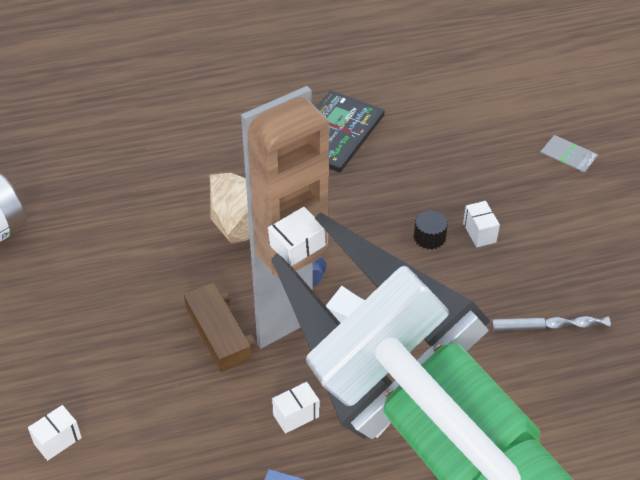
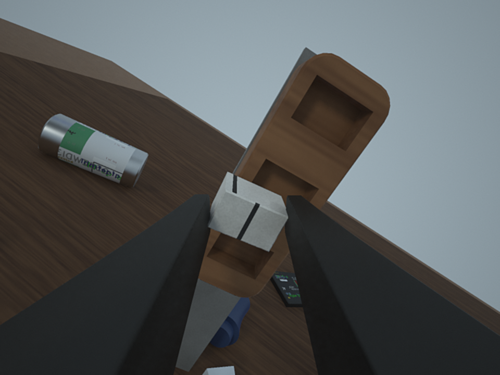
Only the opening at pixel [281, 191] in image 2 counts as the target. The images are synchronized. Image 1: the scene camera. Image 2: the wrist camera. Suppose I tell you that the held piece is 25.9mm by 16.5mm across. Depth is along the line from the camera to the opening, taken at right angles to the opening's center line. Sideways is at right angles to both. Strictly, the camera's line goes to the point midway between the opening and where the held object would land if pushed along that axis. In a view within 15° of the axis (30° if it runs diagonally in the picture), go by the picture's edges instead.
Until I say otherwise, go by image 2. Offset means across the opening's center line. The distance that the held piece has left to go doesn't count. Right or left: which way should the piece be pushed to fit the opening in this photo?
It should be pushed to the right.

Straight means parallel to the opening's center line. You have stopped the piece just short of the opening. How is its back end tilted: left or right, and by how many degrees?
Right, 2°

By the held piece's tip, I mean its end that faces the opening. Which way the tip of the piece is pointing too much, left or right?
It points too much to the left.

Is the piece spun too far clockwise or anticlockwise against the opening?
anticlockwise

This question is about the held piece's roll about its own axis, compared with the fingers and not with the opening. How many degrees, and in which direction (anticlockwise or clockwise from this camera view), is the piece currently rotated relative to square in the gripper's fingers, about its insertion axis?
25°, clockwise

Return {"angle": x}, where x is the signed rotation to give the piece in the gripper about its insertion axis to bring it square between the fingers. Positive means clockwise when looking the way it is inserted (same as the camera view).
{"angle": -25}

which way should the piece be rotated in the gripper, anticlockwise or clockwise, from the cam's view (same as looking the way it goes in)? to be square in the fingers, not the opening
anticlockwise
